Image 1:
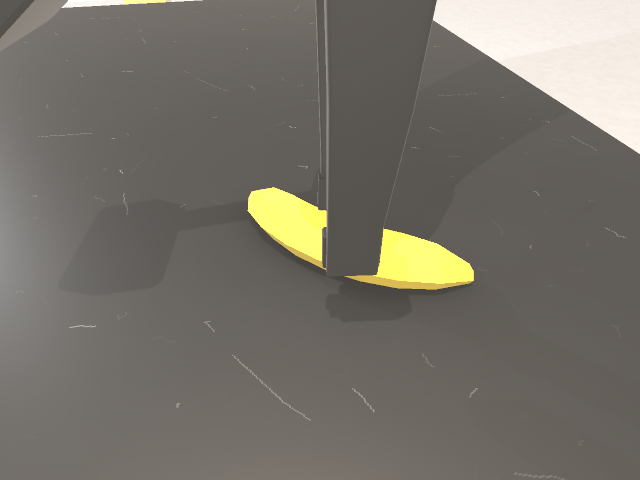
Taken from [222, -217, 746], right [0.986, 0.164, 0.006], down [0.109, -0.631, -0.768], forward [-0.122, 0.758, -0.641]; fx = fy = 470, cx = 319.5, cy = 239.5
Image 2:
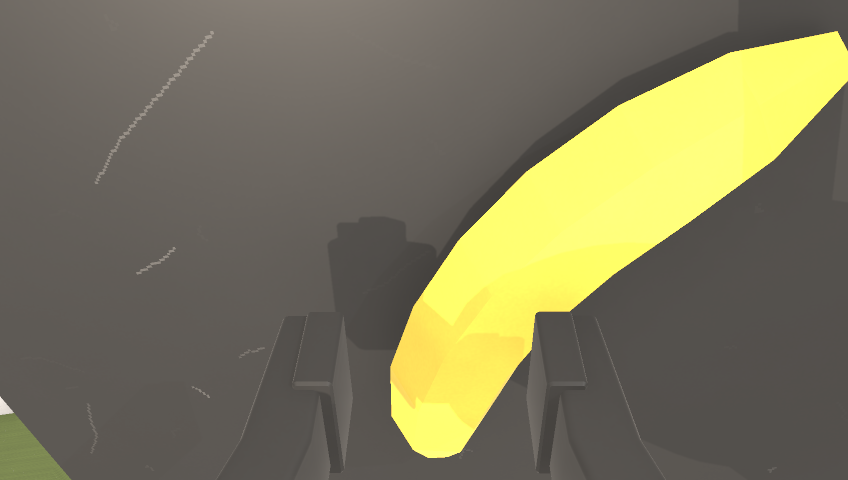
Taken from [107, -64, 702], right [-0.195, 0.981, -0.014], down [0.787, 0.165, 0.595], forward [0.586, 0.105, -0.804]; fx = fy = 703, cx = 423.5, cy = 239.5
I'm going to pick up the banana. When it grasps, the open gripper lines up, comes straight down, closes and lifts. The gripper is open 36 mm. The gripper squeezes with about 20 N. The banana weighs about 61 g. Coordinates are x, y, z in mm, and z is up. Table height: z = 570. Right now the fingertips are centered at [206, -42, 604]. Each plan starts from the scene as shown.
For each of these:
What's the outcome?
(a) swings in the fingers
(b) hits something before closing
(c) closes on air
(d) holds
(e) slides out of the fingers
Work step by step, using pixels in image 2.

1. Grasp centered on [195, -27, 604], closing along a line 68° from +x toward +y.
Open fingertips: [452, 288] and [600, 364]
Their height above the table: 34 mm
Way in: clear.
Between the pads: nothing. They close 7 mm short of it.
Answer: c

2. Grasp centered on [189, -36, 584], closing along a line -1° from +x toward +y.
Open fingertips: [462, 300] and [507, 163]
Their height above the table: 14 mm
Way in: a finger hits the banana at [515, 346].
Answer: b
